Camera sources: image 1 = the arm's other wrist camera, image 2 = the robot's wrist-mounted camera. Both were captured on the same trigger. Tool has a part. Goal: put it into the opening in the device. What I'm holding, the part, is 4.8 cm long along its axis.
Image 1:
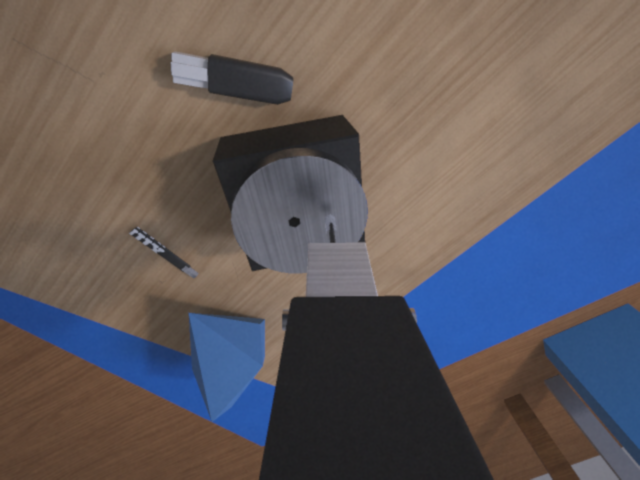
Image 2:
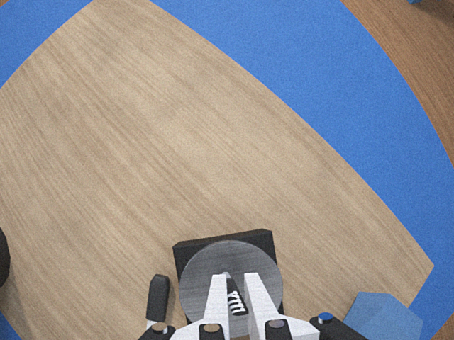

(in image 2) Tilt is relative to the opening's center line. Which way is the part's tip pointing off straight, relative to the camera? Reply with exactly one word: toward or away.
toward
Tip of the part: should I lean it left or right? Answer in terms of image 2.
Right.
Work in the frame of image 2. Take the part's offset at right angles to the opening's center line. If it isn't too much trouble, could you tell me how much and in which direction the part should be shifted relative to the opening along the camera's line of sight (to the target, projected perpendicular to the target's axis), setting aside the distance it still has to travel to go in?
16.4 mm away from the camera
